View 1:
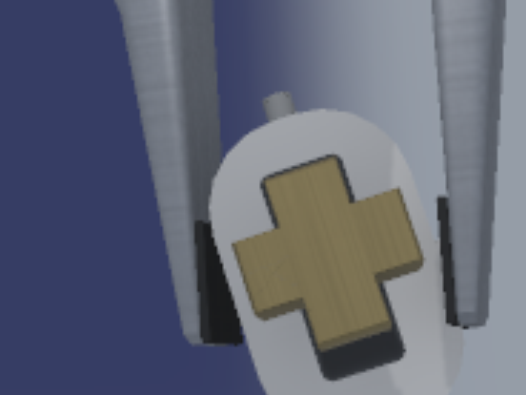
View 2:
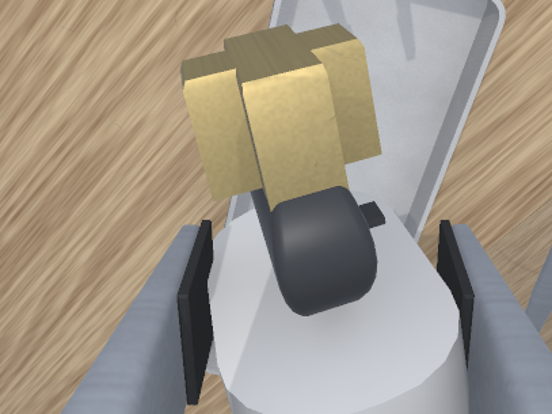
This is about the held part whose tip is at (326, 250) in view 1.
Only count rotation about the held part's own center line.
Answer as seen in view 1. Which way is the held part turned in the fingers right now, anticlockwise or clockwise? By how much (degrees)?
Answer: anticlockwise, 14 degrees

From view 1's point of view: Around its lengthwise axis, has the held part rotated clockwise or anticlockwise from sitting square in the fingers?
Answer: anticlockwise
